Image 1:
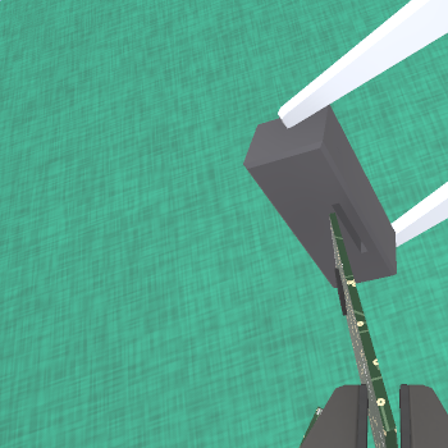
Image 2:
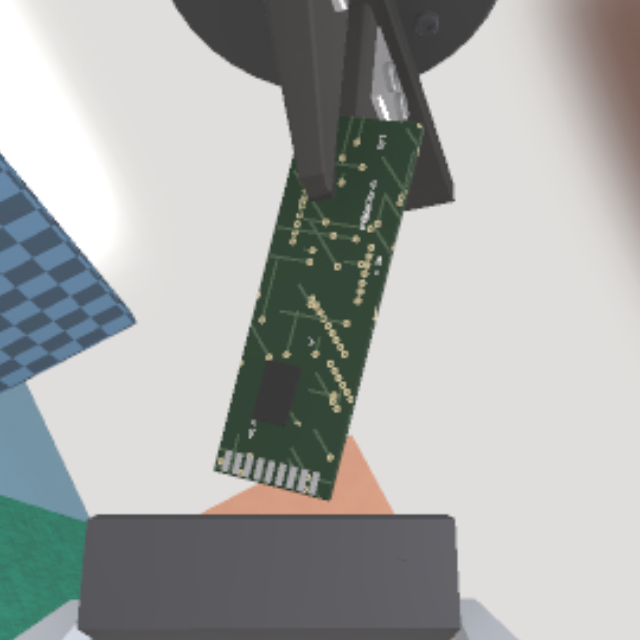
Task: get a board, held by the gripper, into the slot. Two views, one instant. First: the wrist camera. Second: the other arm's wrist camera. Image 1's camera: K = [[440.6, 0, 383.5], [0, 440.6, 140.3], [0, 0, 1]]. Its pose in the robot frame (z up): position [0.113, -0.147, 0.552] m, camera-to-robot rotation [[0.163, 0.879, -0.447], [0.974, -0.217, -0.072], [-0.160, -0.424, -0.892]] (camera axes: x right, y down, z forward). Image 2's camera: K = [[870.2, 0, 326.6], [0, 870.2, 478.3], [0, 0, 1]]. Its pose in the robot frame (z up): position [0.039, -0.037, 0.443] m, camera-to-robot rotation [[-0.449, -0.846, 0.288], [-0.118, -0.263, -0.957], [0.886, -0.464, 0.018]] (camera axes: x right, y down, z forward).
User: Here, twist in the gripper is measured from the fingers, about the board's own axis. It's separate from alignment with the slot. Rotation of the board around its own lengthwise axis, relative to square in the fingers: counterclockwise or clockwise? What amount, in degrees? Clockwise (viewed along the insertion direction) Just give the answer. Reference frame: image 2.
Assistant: Counterclockwise, 5°
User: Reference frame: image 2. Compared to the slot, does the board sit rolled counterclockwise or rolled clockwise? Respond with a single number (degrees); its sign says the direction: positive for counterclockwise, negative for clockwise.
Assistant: -17
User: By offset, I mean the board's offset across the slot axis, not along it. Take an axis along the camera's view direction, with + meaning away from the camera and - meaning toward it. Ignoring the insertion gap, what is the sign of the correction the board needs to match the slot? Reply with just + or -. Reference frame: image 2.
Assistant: -
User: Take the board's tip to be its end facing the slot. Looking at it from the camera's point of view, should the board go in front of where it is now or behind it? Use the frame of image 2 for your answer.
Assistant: front
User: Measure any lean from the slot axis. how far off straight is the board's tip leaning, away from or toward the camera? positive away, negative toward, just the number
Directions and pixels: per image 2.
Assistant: +20°
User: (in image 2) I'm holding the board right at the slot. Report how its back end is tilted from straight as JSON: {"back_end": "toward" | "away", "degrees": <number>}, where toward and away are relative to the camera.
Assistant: {"back_end": "toward", "degrees": 20}
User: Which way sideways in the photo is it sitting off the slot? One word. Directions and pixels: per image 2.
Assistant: right
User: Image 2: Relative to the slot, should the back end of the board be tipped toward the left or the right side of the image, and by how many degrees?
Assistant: Toward the left side, 13 degrees
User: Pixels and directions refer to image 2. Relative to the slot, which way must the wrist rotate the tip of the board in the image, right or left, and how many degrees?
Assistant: Right, 13 degrees
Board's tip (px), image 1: (336, 247)
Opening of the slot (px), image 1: (350, 229)
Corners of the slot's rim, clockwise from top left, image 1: (331, 205), (339, 203), (367, 251), (360, 253)
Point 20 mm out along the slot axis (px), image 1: (346, 292)
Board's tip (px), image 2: (270, 486)
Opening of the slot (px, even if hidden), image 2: (257, 522)
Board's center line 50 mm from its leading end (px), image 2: (345, 191)
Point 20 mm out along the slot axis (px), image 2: (260, 406)
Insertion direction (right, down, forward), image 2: [0.00, 0.94, -0.33]
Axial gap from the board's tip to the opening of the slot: 0.70 cm
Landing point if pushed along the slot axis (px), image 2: (269, 527)
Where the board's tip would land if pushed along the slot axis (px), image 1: (338, 227)
